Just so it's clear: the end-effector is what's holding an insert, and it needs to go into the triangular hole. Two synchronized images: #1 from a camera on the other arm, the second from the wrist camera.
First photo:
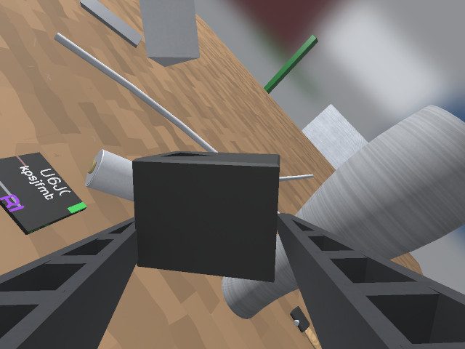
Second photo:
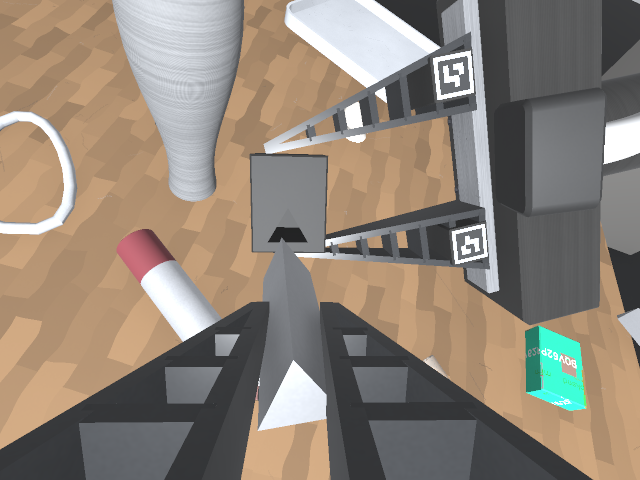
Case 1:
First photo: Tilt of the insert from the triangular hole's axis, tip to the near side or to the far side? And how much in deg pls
far side, 2 degrees
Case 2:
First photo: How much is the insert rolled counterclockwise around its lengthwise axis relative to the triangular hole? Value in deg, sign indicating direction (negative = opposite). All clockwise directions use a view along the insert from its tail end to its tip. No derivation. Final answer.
+7
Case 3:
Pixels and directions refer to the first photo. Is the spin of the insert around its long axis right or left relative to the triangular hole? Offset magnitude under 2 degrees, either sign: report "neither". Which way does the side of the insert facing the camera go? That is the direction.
right
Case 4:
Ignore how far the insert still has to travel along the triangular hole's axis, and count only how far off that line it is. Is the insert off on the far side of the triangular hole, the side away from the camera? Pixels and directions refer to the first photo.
Yes
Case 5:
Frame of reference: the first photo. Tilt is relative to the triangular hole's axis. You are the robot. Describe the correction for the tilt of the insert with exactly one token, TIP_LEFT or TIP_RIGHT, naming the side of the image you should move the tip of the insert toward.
TIP_LEFT
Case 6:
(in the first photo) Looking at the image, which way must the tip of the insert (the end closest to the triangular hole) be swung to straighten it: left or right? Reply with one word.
left
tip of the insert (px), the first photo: x=171, y=60
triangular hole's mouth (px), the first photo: x=185, y=154
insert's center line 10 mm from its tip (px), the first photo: x=166, y=22
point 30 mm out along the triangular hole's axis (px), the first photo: x=183, y=47
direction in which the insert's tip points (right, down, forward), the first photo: [0.09, 0.97, 0.21]
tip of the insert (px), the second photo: x=285, y=263
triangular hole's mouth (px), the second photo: x=287, y=231
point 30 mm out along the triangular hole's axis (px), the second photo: x=286, y=253
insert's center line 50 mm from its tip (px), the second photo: x=296, y=375
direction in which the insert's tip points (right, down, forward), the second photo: [-0.13, -0.33, 0.93]
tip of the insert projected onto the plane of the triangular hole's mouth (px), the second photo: x=287, y=241
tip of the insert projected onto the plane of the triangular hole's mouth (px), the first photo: x=172, y=154
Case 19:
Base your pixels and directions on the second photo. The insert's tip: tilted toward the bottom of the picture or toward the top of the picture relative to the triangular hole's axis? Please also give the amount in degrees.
up, 5 degrees
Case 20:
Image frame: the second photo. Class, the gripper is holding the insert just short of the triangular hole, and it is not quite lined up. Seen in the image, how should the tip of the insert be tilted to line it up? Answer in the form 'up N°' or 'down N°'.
down 5°
